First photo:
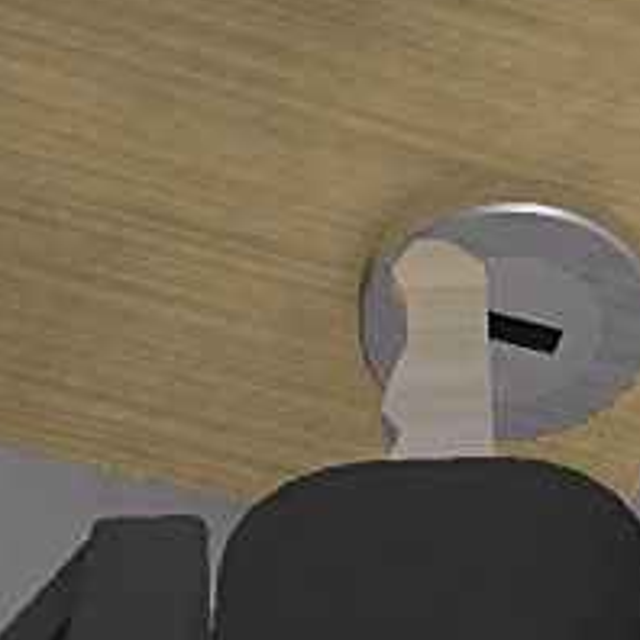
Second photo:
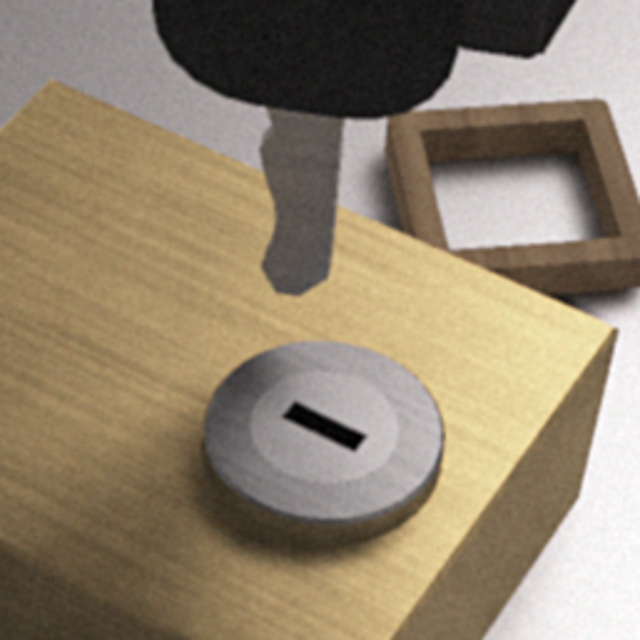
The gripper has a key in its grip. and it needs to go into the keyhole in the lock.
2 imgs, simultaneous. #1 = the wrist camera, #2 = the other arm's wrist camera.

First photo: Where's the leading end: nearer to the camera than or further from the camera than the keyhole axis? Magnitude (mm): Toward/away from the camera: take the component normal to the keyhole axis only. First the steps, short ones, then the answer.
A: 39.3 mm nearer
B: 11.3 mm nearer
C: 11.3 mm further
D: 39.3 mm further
The first photo: leading end at (430, 251), keyhole at (509, 329)
The second photo: leading end at (289, 287), keyhole at (324, 426)
Let g be the gap along the axis, d the offset away from the first photo's camera, and s the offset to the right in the first photo
s ≈ -5.3 mm
In the first photo it looks -5.6 mm out along the axis: 0.63 g + 0.78 d + 0.02 s = -5.6
In the second photo it looks 12.4 mm out along the axis: 0.65 g - 0.76 d - 0.06 s = 12.4
Solving: g = 5.3 mm, d = -11.3 mm
Answer: B
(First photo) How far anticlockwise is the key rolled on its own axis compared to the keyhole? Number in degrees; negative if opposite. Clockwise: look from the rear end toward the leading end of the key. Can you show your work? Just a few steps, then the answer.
Across its leading end, its midline runs from (415, 252) to (446, 251)
Matched to the keyhole, that would run from (415, 247) to (445, 255)
So it's rolled about 20° anticlockwise
Answer: +20
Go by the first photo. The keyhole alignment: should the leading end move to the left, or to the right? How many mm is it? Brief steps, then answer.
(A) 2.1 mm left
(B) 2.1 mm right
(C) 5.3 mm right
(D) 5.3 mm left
Leading end at (430, 251), keyhole at (509, 329)
Gap along the axis ≈ 5.3 mm
Pushed straight in, it lands at (430, 205)
Its miss has a component of 74.2 px to the left
Scale that way ≈ 14.06 px/mm
Offset = 74.2 / 14.06 = 5.3 mm
Answer: C
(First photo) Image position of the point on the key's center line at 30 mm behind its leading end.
(436, 569)
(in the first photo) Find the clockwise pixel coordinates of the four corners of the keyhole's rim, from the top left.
(465, 303), (564, 330), (552, 354), (453, 329)
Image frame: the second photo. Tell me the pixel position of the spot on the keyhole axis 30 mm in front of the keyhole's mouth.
(346, 181)
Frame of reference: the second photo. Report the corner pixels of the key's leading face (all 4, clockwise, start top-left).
(279, 277), (303, 281), (299, 297), (275, 293)
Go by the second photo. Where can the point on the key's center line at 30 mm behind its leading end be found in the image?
(306, 28)
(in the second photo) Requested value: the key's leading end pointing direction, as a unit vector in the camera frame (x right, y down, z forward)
[-0.01, 0.61, 0.79]
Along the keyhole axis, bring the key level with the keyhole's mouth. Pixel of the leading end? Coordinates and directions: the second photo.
(286, 327)
